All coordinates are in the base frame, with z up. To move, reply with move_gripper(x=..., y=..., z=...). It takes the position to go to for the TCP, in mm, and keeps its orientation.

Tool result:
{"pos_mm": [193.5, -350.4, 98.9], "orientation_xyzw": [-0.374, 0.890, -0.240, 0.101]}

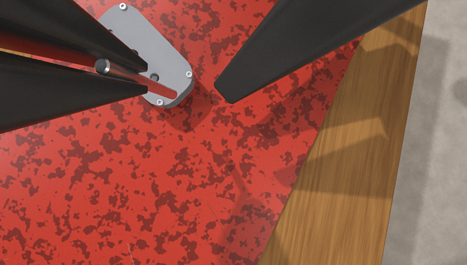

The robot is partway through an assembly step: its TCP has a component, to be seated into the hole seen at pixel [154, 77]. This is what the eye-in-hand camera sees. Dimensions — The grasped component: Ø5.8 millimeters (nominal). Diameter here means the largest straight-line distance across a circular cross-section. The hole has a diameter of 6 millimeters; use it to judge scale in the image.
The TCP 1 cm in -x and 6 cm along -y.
move_gripper(x=183.5, y=-410.4, z=98.9)
